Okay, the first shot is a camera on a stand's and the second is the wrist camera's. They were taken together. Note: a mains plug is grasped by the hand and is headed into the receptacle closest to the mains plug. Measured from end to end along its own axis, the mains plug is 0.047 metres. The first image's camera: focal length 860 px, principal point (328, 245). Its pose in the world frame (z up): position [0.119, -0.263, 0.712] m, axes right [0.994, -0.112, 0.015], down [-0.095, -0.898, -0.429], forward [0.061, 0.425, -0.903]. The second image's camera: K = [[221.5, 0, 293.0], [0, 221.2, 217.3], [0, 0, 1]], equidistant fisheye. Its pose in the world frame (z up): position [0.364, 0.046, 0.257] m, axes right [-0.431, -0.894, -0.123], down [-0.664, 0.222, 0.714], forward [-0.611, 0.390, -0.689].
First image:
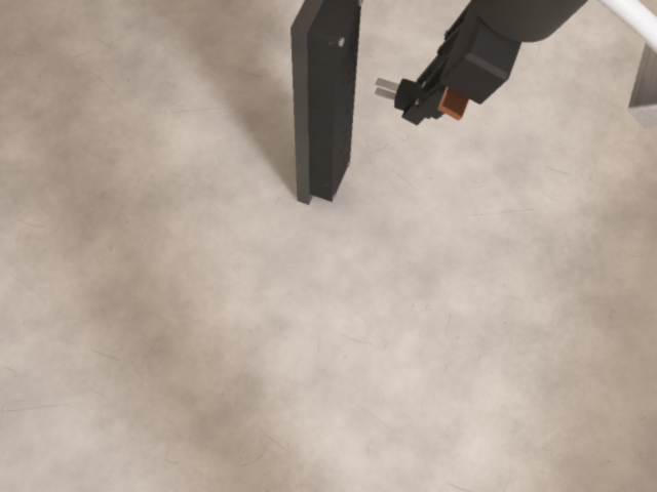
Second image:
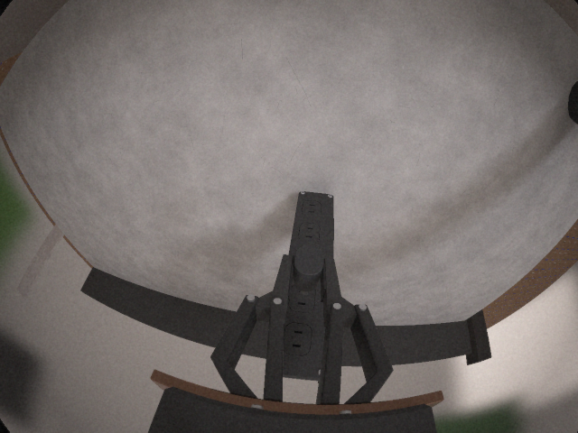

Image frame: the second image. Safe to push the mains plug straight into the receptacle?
Yes. It's lined up and straight, so guide it straight in.
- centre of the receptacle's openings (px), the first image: (348, 76)
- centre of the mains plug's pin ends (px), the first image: (376, 86)
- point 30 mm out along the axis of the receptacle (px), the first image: (385, 88)
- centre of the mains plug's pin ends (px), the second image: (304, 287)
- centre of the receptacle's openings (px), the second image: (302, 297)
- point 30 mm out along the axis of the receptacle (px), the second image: (304, 283)
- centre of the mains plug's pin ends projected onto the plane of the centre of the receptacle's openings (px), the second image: (302, 297)
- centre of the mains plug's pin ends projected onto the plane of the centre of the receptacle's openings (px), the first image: (348, 77)
